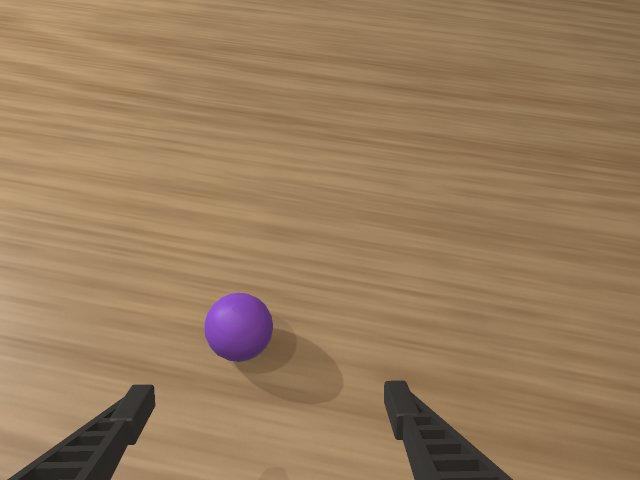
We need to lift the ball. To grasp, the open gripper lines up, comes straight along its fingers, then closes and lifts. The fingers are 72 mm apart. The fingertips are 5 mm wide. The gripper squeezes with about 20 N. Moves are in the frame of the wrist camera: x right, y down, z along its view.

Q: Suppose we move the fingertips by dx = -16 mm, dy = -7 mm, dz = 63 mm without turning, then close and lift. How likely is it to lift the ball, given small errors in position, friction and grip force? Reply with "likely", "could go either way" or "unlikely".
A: unlikely

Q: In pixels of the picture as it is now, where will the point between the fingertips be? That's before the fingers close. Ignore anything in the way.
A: (246, 335)

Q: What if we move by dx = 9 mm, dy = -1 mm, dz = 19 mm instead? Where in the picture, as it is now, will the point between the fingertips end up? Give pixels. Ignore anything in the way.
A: (301, 375)

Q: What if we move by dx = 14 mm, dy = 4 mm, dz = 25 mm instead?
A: (316, 385)
